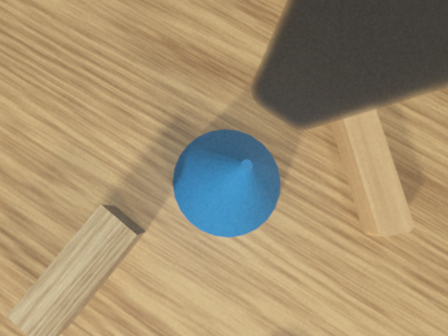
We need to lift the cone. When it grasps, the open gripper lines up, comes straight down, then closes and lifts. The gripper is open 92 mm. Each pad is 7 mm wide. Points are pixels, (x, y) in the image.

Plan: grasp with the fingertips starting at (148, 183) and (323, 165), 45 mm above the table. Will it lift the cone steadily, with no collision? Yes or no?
Yes
